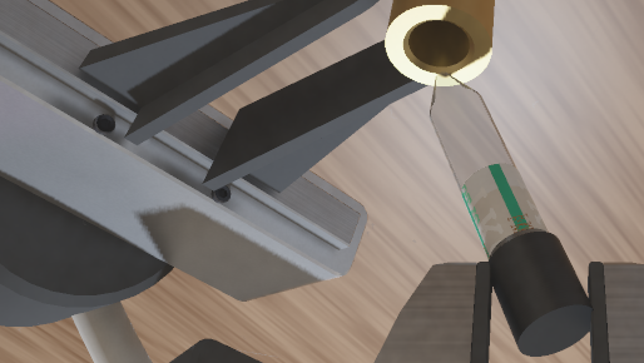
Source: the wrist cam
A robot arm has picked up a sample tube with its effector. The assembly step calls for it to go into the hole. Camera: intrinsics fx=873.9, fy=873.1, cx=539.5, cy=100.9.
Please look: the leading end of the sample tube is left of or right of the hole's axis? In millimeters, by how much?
1.2 mm right

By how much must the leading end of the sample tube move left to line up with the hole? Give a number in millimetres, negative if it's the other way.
+1.2

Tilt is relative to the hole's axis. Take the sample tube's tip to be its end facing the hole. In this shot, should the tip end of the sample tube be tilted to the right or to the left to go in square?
It should be tilted to the right.

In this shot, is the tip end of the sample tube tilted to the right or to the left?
It's tilted to the left.

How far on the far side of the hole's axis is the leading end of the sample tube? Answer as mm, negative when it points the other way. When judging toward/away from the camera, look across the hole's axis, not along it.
+6.4

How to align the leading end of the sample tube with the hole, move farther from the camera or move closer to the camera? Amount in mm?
6.4 mm closer
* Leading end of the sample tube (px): (441, 77)
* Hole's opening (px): (438, 47)
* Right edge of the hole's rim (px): (469, 51)
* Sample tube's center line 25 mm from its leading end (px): (487, 176)
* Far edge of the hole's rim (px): (436, 69)
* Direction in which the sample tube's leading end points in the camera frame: [-0.37, -0.66, 0.66]
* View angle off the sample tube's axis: 45°

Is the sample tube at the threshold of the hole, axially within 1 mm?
Yes
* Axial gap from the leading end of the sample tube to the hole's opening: 0.6 mm
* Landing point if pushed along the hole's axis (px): (442, 74)
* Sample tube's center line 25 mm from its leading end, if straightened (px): (429, 182)
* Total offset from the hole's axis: 6.5 mm
